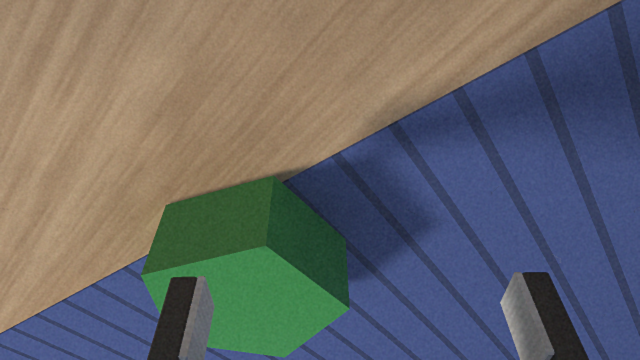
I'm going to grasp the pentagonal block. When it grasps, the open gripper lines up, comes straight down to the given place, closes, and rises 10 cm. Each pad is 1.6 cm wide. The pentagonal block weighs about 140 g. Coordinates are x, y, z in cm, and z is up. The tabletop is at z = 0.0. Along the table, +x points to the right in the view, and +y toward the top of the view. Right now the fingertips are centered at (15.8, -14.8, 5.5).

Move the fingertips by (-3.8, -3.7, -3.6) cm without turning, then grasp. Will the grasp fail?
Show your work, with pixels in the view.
Open fingertips: (150, 268) and (363, 265)
Their height above the table: 1.9 cm
Way in: clear.
The fingers overlap it by 1.7 cm from their tips.
Width at the pads: 7.6 cm
Once gripped, the pads press on it head-on.
Weight: about 140 g
Center of mass: (249, 273), 0.6 cm horizontally from the middle of where it's gripped
The pads can hold that.
Answer: No

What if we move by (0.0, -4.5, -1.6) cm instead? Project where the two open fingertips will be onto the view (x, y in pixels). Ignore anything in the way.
(236, 319) and (461, 317)

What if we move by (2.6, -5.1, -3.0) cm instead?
(302, 299) and (510, 296)

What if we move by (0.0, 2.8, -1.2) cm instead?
(201, 196) and (521, 192)

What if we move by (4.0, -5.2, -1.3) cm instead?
(335, 337) and (558, 334)

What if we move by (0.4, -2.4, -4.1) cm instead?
(249, 238) and (468, 235)

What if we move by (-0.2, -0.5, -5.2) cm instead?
(231, 186) and (456, 183)
